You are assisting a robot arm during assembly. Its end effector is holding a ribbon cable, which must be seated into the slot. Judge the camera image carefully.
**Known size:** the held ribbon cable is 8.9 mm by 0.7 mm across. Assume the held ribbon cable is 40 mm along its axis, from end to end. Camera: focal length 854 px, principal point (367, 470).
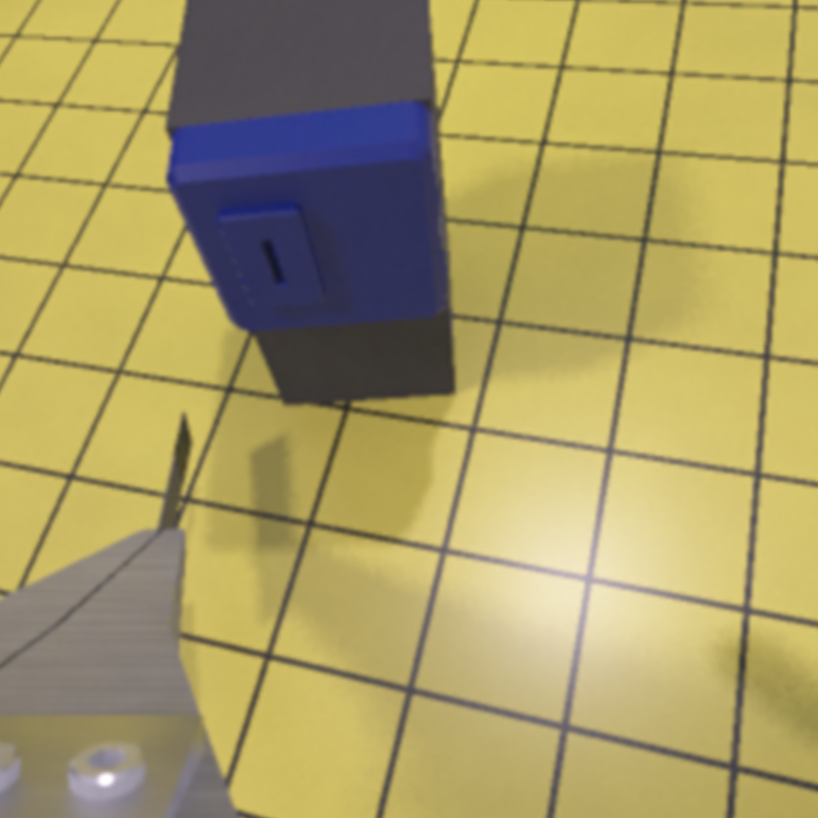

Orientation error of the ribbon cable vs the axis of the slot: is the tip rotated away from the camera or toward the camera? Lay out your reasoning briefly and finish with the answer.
Tip at (187, 427)
20 mm back along its center line: (168, 514)
If it were straight, that would be at (176, 523)
The difference has a component of 7.2 px toward the camera
At about 2.24 px/mm, that's 7.2 / 2.24 = 3.2 mm
Its back end leans asin(3.2 / 20) = 9° that way, so its tip points away from the camera
So: Away

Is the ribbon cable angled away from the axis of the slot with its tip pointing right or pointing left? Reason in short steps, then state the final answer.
Tip at (187, 427)
20 mm back along its center line: (168, 514)
If it were straight, that would be at (176, 523)
The difference has a component of 7.4 px left
At about 5.74 px/mm, that's 7.4 / 5.74 = 1.3 mm
Its back end leans asin(1.3 / 20) = 4° that way, so its tip points right
So: Right

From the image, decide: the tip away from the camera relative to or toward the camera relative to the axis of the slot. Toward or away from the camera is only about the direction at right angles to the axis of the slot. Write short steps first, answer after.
Tip at (187, 427), slot at (273, 264)
Gap along the axis ≈ 2.9 mm
Pushed straight in, it lands at (189, 414)
Its miss has a component of 156.8 px away from the camera
Scale that way ≈ 3.38 px/mm
Offset = 156.8 / 3.38 = 46.4 mm
So: Away

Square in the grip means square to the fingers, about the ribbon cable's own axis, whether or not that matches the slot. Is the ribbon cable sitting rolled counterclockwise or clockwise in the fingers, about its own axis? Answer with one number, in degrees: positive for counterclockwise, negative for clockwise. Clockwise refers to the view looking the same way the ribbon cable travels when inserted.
0

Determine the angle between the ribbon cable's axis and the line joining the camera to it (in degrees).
52

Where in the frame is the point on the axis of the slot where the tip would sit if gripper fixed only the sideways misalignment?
(272, 279)

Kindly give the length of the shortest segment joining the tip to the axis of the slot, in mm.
47.7
